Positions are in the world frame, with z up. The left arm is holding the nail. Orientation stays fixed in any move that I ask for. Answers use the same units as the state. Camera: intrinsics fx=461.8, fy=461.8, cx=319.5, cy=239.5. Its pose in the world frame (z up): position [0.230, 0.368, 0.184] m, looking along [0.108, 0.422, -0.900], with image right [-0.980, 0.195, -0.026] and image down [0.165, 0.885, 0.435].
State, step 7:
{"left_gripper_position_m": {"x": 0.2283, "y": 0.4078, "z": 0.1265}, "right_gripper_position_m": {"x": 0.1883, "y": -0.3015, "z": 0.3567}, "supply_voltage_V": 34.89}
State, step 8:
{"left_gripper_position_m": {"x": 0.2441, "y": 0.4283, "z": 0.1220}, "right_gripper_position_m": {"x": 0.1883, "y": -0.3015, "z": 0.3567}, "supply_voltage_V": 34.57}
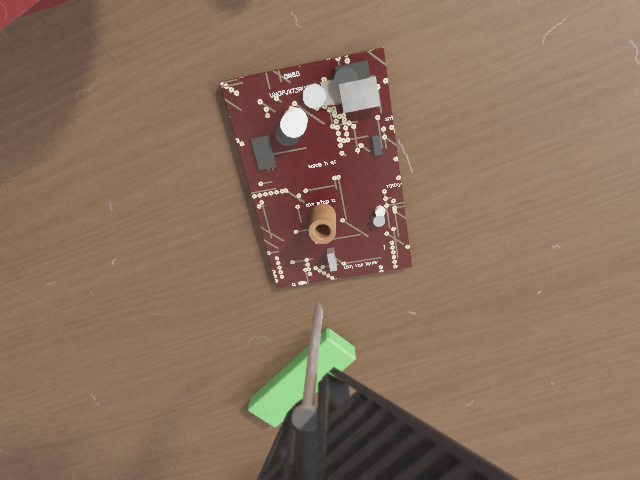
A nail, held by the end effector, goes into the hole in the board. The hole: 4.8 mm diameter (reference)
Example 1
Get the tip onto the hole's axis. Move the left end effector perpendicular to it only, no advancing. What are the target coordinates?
{"x": 0.2441, "y": 0.4282, "z": 0.1220}
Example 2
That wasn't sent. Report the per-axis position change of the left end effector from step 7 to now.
{"x": 0.0158, "y": 0.0205, "z": -0.0045}
